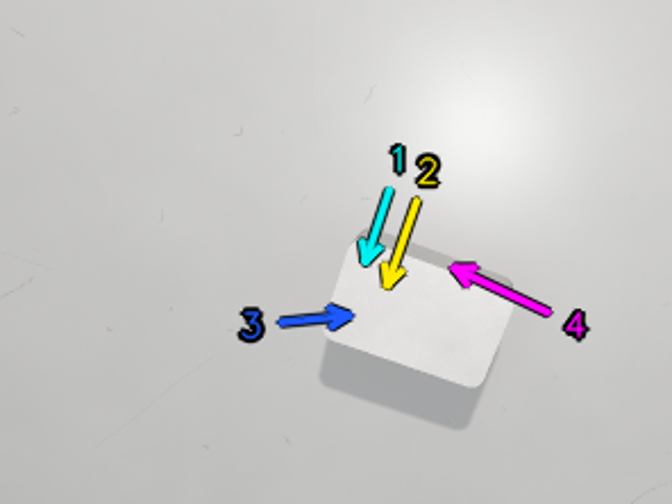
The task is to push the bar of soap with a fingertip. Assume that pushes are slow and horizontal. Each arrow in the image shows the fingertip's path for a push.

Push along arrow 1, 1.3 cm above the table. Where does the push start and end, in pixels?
From [389, 190] to [365, 261]

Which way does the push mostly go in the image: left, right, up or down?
down

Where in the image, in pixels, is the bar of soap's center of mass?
[420, 307]

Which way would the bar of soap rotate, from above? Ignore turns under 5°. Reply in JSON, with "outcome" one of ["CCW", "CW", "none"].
{"outcome": "CCW"}
